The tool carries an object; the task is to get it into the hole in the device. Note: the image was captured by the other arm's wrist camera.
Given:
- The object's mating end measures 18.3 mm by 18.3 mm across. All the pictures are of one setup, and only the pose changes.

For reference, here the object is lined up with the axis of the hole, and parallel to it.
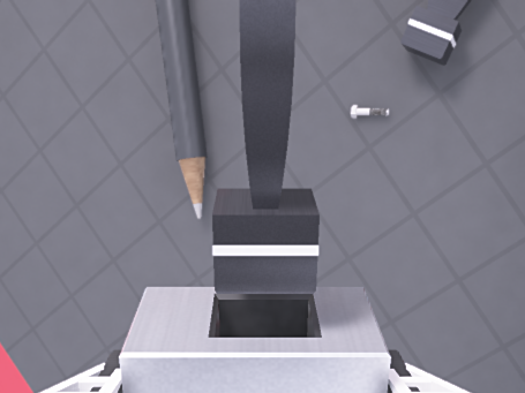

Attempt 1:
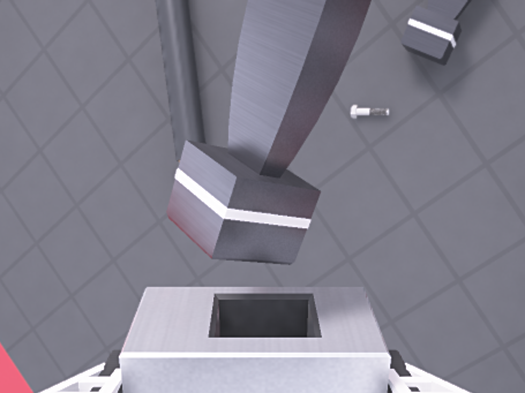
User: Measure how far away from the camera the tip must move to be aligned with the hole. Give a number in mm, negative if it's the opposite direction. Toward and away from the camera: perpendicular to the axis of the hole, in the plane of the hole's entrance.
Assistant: 0
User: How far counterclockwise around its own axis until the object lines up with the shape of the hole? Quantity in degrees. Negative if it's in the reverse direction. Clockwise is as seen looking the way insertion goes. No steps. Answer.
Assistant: -32.8
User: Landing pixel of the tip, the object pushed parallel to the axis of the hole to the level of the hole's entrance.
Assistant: [230, 314]

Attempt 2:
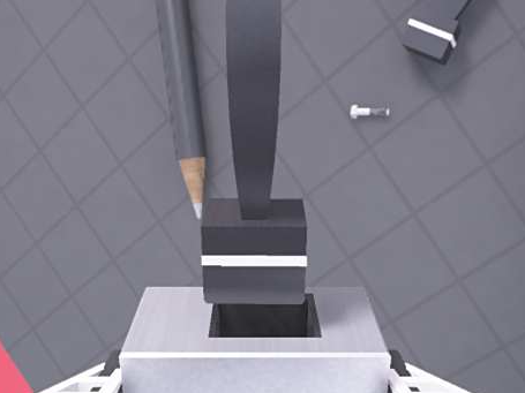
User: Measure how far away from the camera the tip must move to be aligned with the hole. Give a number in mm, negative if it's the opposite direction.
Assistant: 0
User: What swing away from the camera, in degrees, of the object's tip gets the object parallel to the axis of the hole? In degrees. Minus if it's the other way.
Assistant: 0.0
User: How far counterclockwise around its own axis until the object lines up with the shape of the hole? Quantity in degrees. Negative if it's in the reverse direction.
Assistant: +1.2
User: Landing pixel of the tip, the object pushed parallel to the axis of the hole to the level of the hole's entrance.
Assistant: [255, 313]
